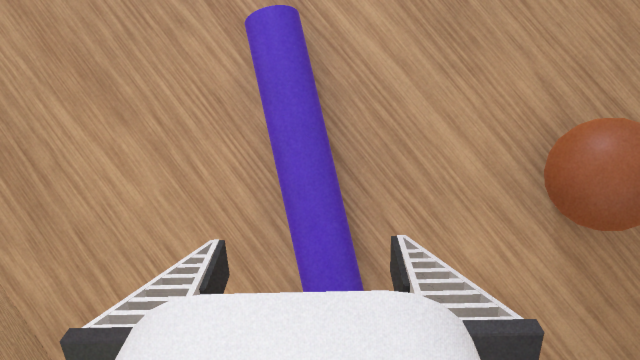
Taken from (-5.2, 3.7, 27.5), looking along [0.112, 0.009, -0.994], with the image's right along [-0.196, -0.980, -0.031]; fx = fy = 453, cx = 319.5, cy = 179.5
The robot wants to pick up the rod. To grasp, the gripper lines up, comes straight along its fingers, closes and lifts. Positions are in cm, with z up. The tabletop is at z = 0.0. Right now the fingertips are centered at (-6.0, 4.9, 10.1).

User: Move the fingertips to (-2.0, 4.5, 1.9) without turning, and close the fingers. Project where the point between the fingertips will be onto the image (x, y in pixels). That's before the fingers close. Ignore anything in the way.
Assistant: (309, 176)

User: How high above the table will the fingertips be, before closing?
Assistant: 1.9 cm

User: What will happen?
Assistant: It's held firmly, and lifts cleanly.

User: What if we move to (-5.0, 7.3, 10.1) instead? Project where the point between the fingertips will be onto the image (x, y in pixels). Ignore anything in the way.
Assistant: (240, 243)

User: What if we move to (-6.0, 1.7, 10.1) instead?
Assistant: (391, 238)

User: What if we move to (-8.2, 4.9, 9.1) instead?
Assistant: (320, 310)

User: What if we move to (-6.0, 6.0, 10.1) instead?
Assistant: (280, 261)

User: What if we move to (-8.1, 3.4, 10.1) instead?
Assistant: (357, 303)

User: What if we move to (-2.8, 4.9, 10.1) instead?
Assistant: (292, 174)

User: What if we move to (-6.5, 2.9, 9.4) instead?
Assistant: (362, 258)

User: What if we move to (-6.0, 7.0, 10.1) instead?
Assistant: (255, 266)
